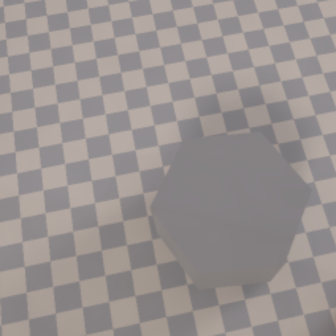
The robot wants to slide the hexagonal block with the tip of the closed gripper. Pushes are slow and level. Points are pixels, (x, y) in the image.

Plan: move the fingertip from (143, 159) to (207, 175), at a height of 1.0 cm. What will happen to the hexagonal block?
It slides, and turns clockwise by about 30° (seen from above).

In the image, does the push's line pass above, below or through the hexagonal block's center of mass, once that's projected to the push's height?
Above it

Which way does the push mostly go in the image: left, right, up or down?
right
